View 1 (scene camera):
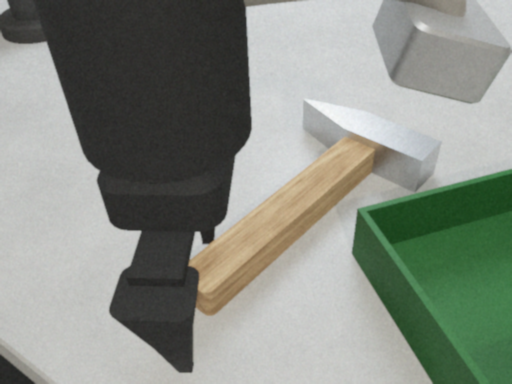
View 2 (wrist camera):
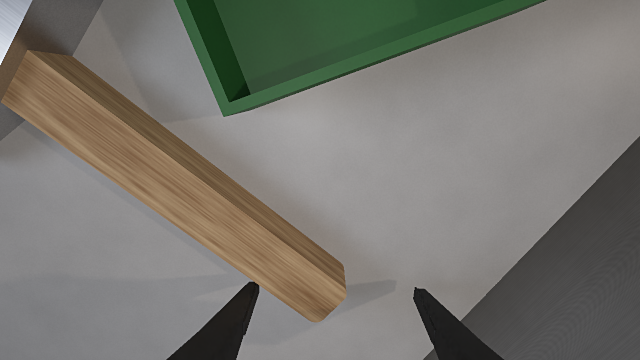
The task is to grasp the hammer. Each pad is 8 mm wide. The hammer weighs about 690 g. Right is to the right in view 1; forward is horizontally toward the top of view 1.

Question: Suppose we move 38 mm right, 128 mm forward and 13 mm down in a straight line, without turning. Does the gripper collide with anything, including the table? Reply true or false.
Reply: true
